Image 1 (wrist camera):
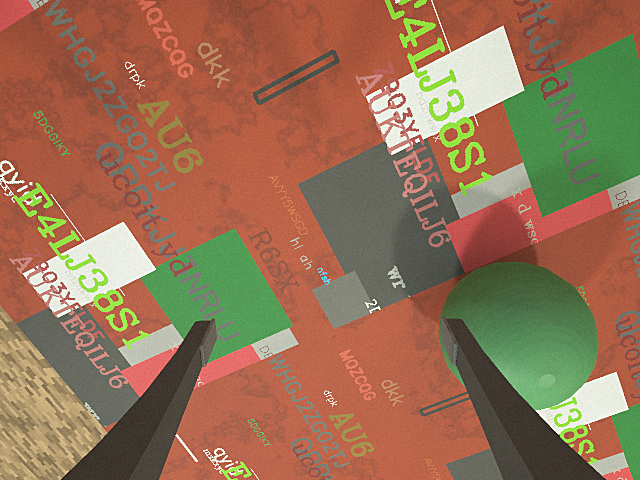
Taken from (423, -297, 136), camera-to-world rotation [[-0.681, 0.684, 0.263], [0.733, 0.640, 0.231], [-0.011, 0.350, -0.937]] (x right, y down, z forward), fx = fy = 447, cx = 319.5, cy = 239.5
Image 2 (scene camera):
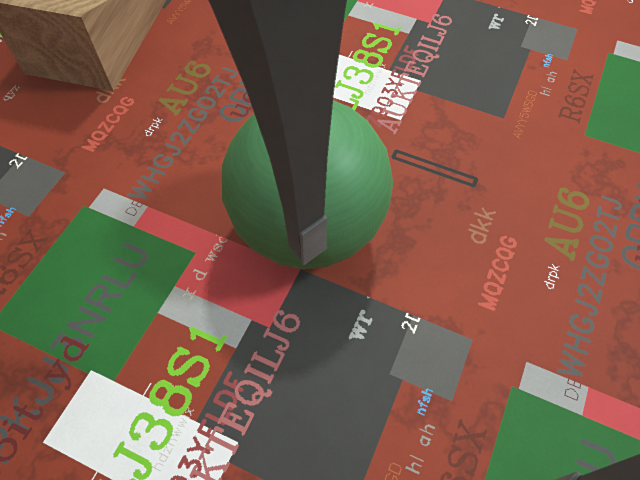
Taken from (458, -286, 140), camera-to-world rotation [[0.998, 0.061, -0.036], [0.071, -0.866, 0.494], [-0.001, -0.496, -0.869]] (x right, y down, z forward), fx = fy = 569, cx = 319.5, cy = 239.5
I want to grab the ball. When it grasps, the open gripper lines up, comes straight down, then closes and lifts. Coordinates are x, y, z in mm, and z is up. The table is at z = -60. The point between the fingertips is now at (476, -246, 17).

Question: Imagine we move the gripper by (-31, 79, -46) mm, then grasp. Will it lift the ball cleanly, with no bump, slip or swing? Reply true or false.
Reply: true

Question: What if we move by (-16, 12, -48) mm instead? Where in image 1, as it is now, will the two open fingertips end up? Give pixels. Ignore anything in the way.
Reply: (291, 258) and (462, 256)

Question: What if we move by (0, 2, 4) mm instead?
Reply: (217, 339) and (448, 337)

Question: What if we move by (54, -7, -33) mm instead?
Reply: (138, 359) and (307, 358)
